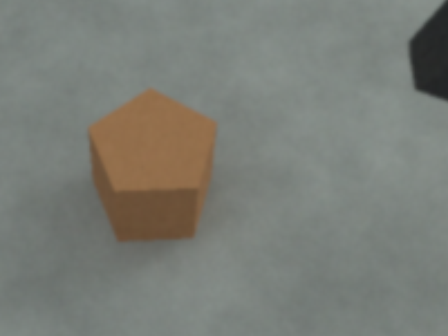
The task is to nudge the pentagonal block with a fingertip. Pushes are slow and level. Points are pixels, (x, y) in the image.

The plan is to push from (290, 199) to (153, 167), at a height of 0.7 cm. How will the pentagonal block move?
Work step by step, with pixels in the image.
In the image, it goes mostly left.
The center of mass is at (153, 169). Projected to the push's height, it's at (153, 186).
The push's line passes above the center of mass.
Pushing left, above the center of mass, turns it counterclockwise.
Answer: It slides, and turns counterclockwise by about 30° (seen from above).
